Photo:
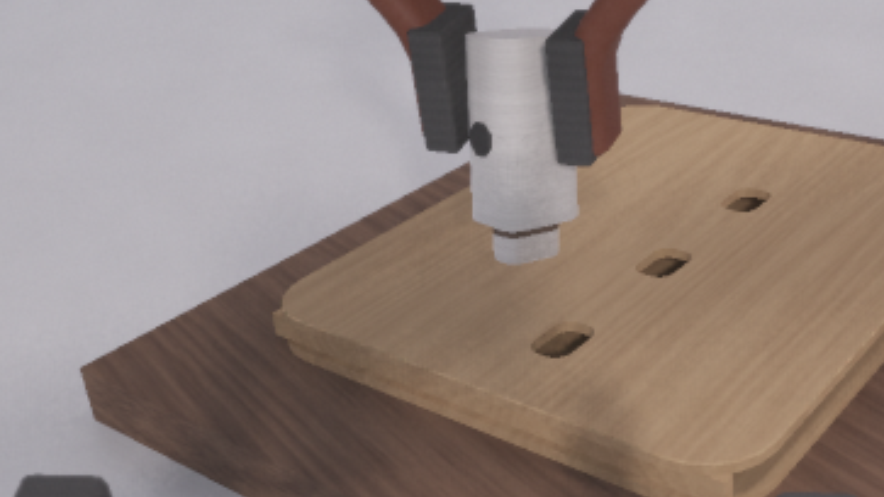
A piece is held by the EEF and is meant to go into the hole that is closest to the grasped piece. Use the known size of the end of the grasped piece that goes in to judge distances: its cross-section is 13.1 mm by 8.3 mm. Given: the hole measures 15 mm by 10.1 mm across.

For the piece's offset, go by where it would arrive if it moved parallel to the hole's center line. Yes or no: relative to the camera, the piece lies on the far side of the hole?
No
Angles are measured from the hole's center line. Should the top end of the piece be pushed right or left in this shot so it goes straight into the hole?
Left.
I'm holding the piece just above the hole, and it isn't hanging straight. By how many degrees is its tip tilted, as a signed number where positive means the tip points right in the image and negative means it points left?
-3°
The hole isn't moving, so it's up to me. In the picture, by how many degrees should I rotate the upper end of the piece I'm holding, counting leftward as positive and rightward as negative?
3°
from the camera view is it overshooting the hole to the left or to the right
to the left
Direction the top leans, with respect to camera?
Away from the camera.
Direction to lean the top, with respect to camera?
Toward the camera.
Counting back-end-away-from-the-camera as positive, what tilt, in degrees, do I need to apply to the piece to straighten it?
-11 degrees
